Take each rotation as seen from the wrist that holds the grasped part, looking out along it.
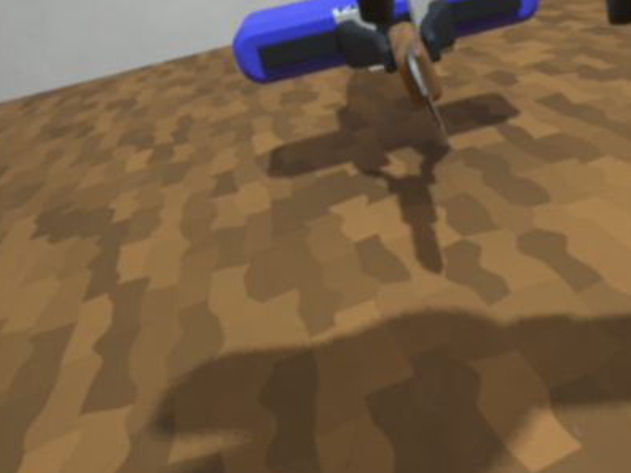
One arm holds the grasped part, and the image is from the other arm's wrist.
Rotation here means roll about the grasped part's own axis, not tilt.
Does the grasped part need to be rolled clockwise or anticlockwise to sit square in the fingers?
anticlockwise

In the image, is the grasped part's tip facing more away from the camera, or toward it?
toward
